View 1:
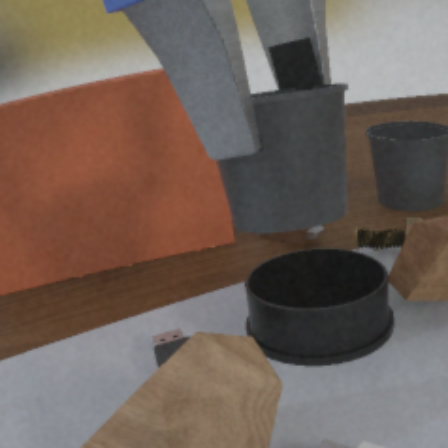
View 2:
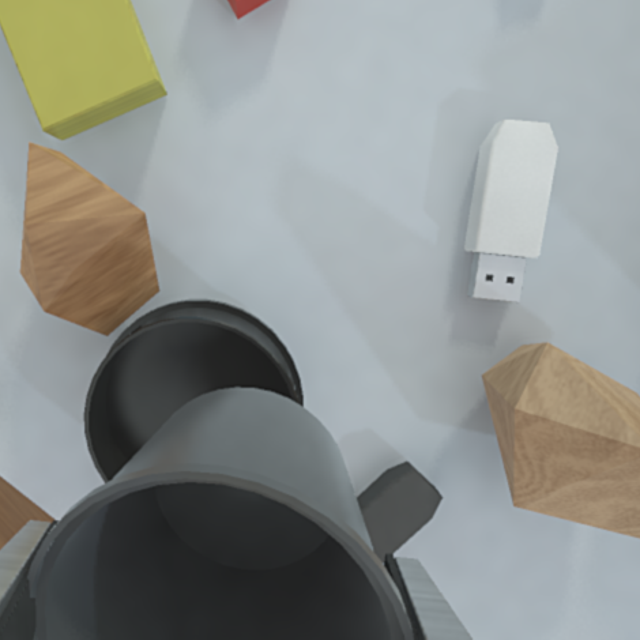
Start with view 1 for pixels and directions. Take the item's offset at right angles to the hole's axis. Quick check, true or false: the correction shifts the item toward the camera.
False
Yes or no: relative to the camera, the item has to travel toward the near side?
No
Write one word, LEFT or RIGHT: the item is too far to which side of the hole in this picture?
LEFT
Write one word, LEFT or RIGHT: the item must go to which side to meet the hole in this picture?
RIGHT
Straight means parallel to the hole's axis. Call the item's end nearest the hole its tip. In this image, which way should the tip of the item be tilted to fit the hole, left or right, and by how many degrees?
Left, 2 degrees
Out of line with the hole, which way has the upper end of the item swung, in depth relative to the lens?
Away from the lens
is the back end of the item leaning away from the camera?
yes
